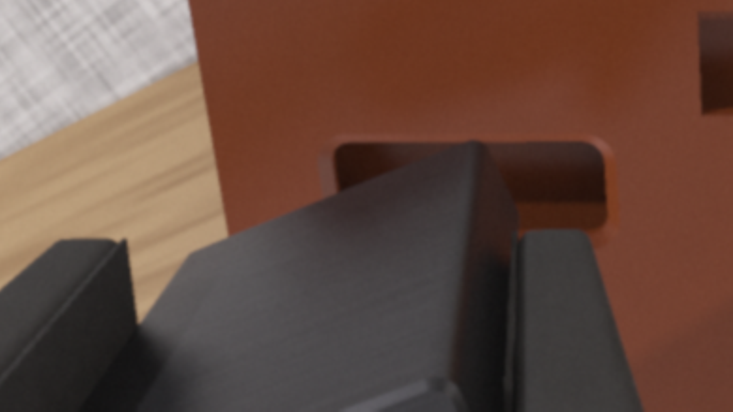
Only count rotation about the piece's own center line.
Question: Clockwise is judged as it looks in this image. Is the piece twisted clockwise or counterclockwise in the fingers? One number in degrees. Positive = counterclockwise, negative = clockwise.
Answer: 22
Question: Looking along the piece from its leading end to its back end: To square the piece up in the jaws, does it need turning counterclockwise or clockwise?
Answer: counterclockwise
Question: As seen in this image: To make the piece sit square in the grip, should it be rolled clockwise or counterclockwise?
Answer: clockwise
